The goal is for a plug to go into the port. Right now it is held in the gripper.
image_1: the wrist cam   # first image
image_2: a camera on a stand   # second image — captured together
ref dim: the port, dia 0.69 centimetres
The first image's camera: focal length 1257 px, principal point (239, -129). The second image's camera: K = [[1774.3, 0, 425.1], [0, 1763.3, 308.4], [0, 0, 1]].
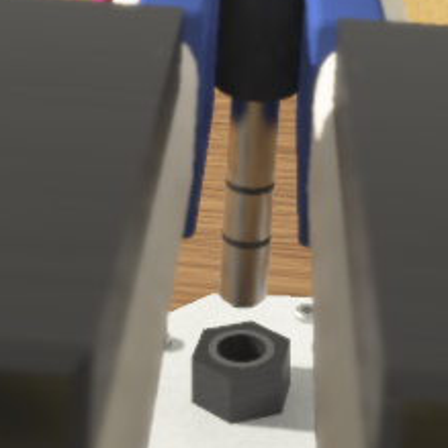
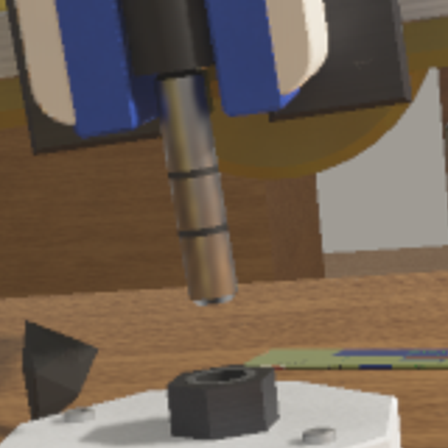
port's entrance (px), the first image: (241, 348)
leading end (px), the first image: (242, 299)
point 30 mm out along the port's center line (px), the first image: (242, 142)
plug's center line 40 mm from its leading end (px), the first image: (261, 11)
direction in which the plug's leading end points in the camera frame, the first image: [-0.06, 0.98, 0.20]
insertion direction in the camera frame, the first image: [0.00, 0.98, 0.19]
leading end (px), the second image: (214, 301)
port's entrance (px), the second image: (220, 376)
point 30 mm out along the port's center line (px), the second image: (196, 143)
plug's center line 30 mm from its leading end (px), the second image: (176, 70)
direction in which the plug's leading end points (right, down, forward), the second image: [0.14, 0.97, 0.18]
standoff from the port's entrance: 9 mm
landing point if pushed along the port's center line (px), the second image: (222, 371)
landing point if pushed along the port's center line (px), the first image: (242, 362)
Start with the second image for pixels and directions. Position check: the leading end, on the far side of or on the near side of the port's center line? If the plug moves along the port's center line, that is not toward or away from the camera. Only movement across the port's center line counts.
far side
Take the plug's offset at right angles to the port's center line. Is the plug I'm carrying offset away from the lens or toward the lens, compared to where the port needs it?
It's offset away from the lens.
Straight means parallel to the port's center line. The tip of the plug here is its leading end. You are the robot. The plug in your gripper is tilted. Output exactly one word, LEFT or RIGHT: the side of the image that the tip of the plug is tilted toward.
RIGHT
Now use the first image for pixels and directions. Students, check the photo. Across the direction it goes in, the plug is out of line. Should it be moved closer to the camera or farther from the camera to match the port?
Farther
